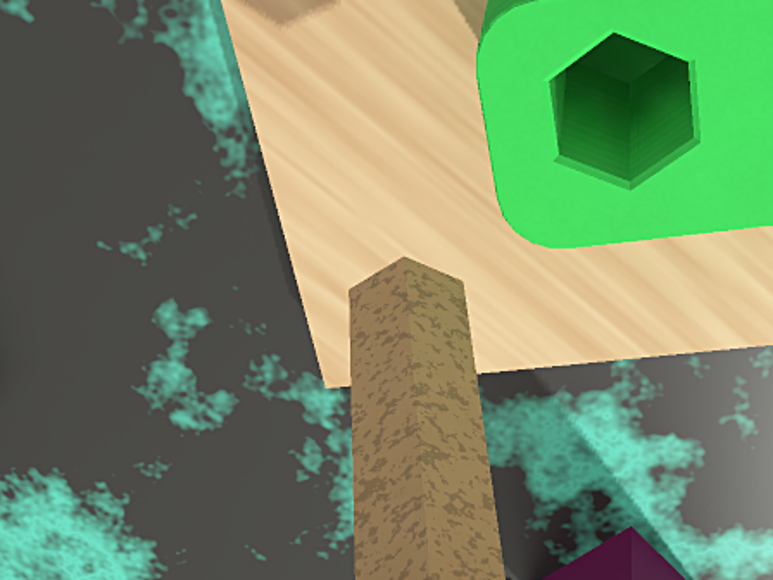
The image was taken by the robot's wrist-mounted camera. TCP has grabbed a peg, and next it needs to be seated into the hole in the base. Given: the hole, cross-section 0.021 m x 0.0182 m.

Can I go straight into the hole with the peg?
No. Swing the peg's rear end 9.3° left, pivoting on its tip. Roll it 7.8° counterclockwise, as seen from its rear end. Shift the peg 25.7 mm right and 33.7 mm to the near side. Then guide it straight in.
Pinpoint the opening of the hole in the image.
(621, 111)
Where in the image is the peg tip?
(407, 313)
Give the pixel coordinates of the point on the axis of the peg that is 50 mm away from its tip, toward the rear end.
(425, 533)
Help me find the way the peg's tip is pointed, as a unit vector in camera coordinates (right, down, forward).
[-0.05, -0.64, 0.77]
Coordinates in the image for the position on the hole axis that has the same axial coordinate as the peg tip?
(621, 119)
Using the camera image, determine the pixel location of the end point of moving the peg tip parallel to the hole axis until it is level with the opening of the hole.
(410, 304)
